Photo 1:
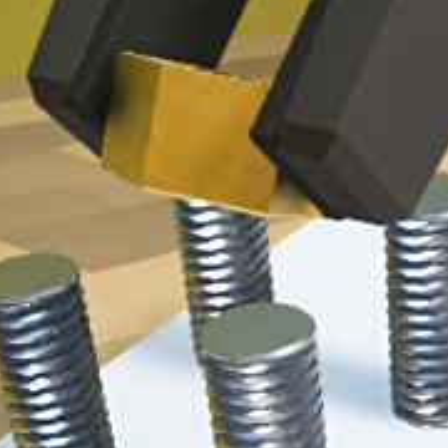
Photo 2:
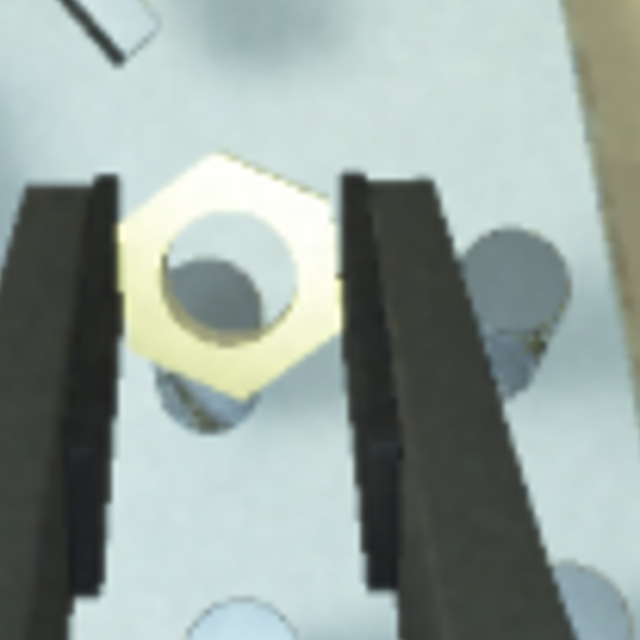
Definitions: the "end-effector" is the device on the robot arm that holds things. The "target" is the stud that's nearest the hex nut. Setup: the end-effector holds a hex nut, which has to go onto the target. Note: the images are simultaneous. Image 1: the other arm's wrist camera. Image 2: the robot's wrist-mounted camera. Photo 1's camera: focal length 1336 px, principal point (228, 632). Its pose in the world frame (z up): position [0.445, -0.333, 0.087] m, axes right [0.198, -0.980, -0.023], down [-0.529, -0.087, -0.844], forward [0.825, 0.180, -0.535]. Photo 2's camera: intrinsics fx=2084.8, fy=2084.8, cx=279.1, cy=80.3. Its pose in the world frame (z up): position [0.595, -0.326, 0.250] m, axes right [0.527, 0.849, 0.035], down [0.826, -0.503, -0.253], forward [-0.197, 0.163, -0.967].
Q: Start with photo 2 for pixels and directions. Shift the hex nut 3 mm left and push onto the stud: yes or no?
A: No. Tilt the hex nut's back end 3 degrees right and 24 degrees farther from the camera, pivoting on its leading end. Then make that move, and slide it straight on.

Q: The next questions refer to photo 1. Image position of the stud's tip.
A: (256, 327)

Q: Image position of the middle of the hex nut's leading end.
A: (216, 194)

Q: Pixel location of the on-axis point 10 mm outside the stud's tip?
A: (245, 229)

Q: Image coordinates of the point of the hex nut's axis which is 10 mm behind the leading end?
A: (238, 79)

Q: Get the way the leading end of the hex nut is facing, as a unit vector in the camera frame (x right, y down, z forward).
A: [-0.20, 0.90, 0.39]

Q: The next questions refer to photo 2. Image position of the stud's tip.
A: (205, 311)

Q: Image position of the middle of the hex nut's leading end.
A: (233, 266)

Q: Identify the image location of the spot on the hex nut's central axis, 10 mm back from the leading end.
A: (228, 277)

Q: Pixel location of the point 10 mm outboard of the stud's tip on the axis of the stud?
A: (204, 279)

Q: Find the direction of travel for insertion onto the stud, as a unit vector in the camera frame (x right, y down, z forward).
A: [-0.02, 0.40, 0.91]

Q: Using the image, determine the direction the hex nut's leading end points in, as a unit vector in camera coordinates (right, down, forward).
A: [0.02, 0.00, 1.00]

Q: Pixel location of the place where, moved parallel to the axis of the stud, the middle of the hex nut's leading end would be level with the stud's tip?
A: (234, 308)

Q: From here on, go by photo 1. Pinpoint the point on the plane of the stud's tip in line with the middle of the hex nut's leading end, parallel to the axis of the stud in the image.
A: (233, 322)
